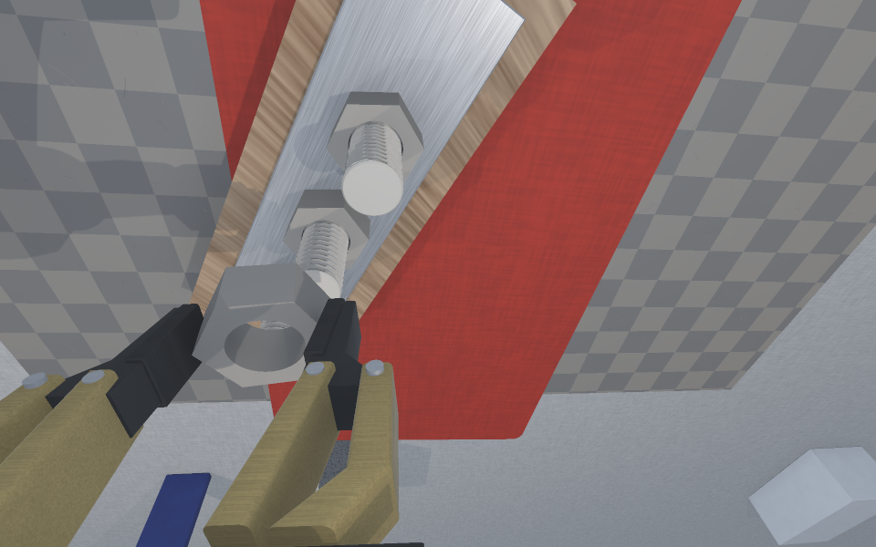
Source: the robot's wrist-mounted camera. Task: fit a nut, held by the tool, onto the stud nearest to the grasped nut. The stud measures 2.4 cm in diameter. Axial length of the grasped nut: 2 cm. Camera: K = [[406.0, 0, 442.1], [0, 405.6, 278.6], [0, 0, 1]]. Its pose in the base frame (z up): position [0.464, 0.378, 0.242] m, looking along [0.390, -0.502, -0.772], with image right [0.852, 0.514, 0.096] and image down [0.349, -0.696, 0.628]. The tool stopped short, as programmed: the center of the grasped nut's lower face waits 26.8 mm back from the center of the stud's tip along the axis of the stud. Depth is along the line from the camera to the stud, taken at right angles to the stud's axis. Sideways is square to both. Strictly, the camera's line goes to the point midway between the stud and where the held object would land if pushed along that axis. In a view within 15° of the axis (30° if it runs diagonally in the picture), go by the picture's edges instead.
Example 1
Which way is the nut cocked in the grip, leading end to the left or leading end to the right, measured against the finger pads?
Left
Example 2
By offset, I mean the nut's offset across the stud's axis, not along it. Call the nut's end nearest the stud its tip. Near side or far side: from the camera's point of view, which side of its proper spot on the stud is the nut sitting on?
Near side
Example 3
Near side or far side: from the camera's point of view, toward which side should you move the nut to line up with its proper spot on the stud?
Far side
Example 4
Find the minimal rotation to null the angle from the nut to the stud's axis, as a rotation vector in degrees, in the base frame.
[3, -7, 0]
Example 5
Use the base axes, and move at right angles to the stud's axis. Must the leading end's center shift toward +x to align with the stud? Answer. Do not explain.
Yes
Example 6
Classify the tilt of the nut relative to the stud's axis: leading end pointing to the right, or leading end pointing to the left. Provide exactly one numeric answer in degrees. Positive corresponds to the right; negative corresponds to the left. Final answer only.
-7
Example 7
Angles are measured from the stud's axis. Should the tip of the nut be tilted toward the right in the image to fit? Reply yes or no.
yes
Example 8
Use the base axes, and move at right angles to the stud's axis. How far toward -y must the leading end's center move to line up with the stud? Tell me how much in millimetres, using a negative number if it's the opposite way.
10.1
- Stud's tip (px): (314, 291)
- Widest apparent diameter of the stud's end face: 50 px
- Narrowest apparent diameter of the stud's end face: 36 px
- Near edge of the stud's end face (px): (320, 273)
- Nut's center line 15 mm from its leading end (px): (267, 335)
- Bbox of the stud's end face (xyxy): [289, 272, 339, 309]
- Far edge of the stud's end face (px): (309, 308)
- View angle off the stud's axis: 42 degrees
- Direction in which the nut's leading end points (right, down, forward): [-0.23, -0.62, 0.75]
